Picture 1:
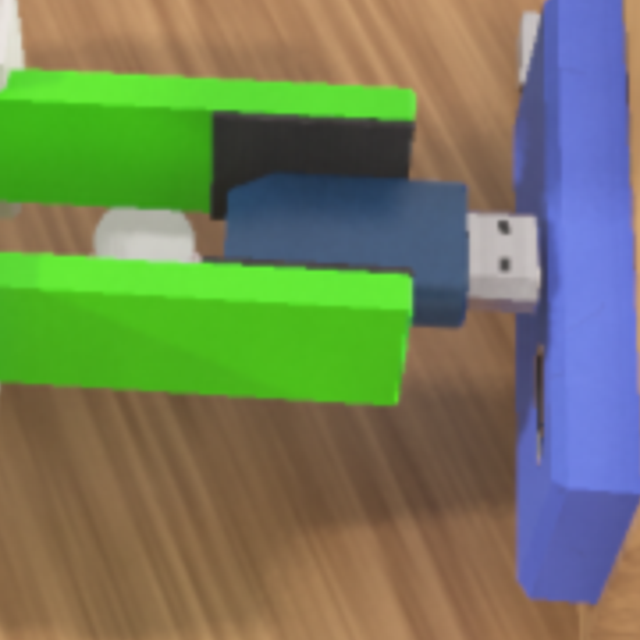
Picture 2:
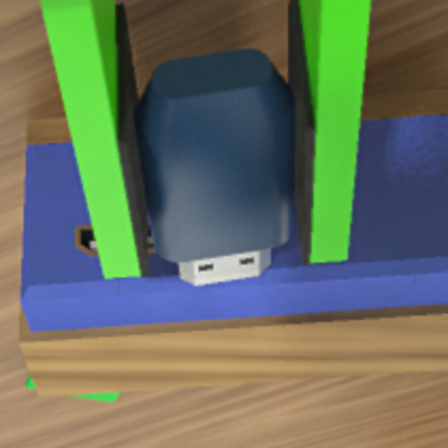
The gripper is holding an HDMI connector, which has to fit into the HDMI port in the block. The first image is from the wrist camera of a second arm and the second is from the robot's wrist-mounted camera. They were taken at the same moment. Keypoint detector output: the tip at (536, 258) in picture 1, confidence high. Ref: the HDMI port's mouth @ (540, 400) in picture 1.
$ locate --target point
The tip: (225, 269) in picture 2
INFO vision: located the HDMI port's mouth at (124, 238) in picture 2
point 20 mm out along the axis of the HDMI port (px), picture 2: (108, 152)
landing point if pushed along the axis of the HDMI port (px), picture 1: (548, 259)
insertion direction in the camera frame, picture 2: [0.06, 0.47, 0.88]
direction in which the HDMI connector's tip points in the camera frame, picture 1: [1.00, 0.05, -0.08]
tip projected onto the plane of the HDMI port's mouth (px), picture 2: (225, 275)
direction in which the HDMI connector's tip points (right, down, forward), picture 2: [0.07, 0.48, 0.87]

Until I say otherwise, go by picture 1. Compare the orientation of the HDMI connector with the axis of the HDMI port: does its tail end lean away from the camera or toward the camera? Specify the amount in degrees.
1 deg away

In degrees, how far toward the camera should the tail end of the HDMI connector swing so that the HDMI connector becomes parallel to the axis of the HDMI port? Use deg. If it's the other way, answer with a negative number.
1
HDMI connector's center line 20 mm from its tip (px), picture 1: (377, 250)
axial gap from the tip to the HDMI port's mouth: 1.5 mm

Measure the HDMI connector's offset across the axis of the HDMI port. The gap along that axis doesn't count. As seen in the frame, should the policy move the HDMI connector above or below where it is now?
Below

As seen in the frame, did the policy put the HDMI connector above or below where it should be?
Above
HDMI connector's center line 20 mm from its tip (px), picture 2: (219, 181)

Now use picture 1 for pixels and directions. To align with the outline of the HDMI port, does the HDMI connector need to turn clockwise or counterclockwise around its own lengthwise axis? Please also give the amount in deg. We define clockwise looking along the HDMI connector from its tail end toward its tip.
6 deg clockwise

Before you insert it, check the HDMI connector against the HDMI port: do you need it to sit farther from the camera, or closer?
Closer

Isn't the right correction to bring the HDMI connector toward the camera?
Yes

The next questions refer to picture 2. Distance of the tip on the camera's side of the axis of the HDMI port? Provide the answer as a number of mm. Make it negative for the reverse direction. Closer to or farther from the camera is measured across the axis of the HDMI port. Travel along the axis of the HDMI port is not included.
9.4
